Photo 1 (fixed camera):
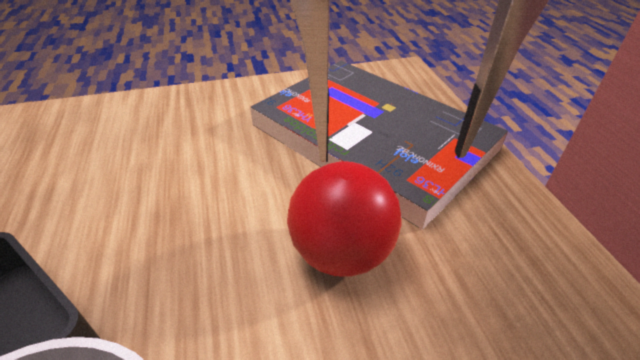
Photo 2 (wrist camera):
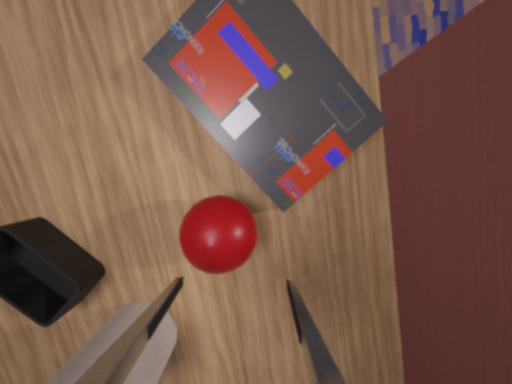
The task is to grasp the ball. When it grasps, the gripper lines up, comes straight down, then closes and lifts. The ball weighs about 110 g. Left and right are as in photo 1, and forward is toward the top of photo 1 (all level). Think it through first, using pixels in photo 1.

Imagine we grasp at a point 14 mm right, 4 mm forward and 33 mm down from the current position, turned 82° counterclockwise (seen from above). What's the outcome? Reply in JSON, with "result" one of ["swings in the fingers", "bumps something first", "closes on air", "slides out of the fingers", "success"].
Open fingertips: (412, 241) and (404, 159)
Their height above the table: 60 mm
Way in: clear.
Between the pads: nothing. They close 8 mm to the side of it.
Answer: {"result": "closes on air"}
